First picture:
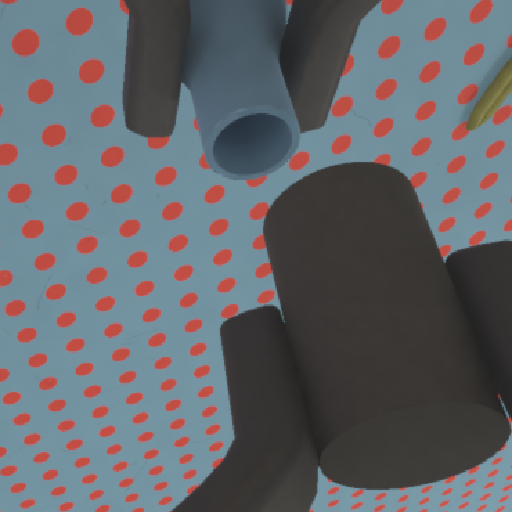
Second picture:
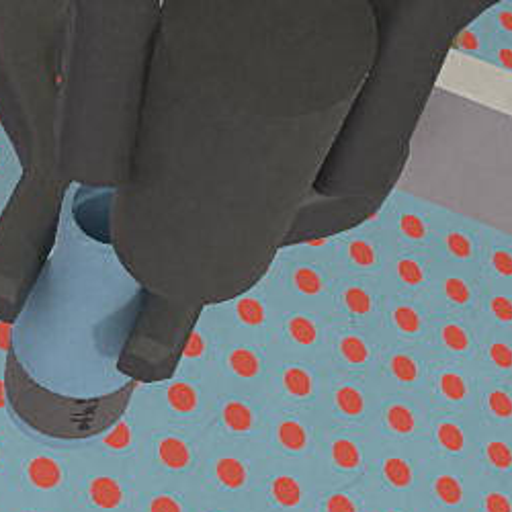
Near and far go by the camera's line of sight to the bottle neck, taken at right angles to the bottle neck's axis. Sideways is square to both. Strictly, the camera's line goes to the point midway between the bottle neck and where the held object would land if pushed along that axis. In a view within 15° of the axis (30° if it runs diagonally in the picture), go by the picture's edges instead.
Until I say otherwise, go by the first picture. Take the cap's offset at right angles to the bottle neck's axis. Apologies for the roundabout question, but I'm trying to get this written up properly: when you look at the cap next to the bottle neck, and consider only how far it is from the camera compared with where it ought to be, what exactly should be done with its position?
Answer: Move it closer to the camera
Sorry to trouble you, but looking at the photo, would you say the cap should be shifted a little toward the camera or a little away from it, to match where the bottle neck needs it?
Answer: toward
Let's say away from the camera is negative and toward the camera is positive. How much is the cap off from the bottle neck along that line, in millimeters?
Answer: -7.7 mm
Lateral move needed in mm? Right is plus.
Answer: -6.8 mm
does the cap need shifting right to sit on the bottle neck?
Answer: no
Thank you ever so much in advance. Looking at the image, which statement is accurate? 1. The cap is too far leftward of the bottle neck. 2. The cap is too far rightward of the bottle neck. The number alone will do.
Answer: 2
